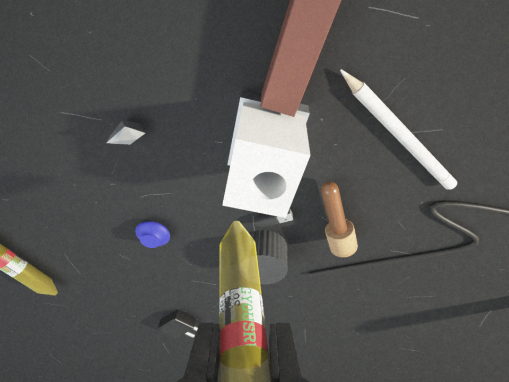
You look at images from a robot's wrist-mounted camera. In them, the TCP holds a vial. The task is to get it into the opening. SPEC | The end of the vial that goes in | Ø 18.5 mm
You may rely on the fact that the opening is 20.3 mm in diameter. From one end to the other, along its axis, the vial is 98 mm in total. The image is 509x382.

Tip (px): (236, 223)
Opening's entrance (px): (268, 186)
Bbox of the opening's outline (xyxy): [250, 171, 286, 199]
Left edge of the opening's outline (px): (250, 184)
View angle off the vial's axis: 43.4°
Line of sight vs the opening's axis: 38.9°
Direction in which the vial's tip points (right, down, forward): [-0.09, -0.61, 0.79]
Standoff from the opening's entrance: 15.6 mm
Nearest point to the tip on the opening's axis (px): (267, 204)
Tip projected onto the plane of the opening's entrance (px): (239, 205)

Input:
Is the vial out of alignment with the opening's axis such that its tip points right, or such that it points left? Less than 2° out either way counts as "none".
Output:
Left

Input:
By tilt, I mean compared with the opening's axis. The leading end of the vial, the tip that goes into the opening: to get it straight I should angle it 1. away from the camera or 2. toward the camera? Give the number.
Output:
2

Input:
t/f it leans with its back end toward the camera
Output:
true

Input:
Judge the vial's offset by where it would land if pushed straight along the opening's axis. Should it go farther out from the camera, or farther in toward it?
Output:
Farther in toward the camera, 16.8 mm.

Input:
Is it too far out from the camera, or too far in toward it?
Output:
Too far out from the camera, 16.8 mm.

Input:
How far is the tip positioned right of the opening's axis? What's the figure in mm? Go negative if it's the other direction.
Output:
-16.1

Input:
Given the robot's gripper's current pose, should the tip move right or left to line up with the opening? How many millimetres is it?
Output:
Right, 16.1 mm
